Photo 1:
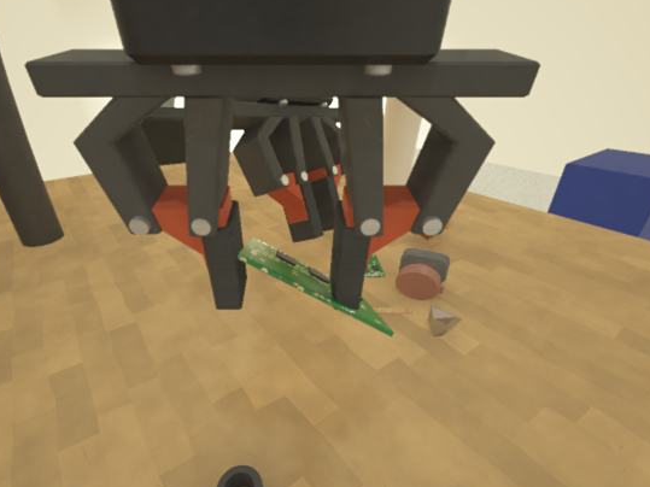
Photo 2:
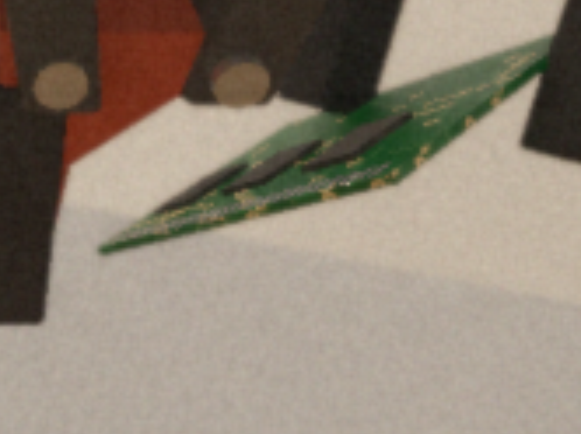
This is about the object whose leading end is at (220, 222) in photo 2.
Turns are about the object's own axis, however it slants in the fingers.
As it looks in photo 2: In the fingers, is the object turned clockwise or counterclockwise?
Counterclockwise
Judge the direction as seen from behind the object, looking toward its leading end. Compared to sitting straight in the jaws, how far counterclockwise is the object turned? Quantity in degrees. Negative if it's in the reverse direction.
-27.9
